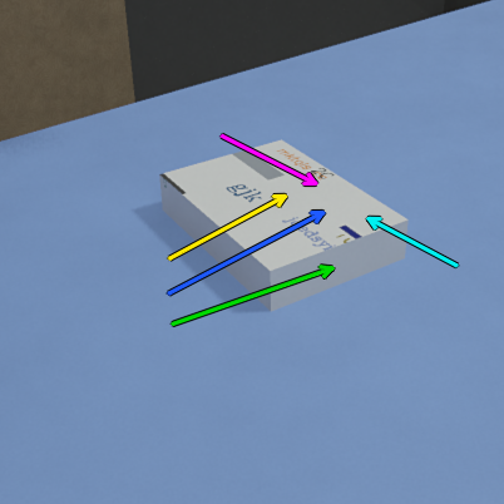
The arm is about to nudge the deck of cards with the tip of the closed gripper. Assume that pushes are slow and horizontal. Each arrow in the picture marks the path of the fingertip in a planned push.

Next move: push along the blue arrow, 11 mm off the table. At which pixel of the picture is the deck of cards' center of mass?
(276, 214)

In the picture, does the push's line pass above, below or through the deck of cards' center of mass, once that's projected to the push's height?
Below it

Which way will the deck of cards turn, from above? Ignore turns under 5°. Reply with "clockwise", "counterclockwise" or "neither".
counterclockwise
